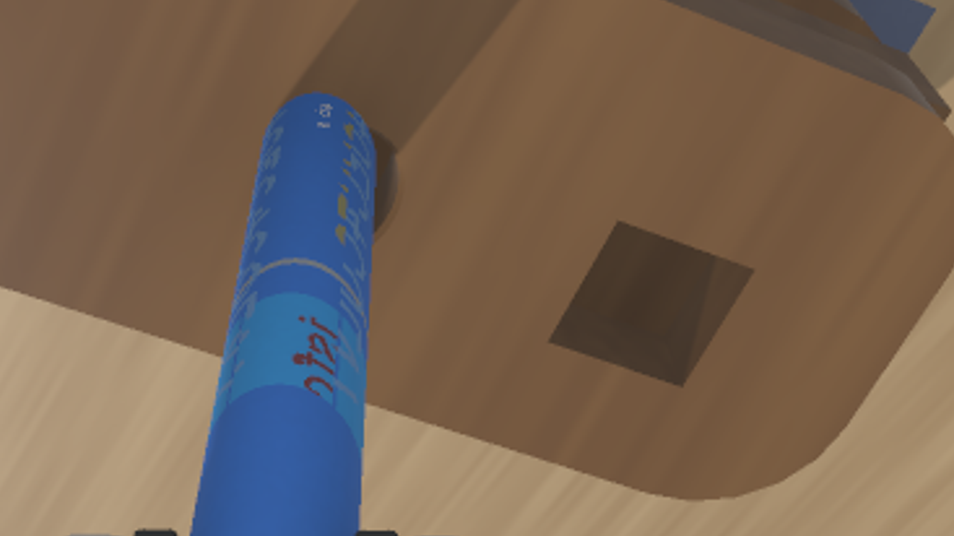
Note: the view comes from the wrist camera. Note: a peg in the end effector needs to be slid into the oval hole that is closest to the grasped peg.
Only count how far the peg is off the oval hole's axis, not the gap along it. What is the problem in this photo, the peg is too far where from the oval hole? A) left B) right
A

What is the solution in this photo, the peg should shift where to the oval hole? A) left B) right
B

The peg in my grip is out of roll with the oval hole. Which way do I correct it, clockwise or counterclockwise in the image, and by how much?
Clockwise, by 25°.

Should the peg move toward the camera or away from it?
away

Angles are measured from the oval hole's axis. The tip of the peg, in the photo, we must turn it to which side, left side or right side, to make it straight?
left

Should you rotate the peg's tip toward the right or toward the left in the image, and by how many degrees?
Toward the left, 4°

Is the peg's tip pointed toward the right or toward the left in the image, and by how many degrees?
Toward the right, 4°
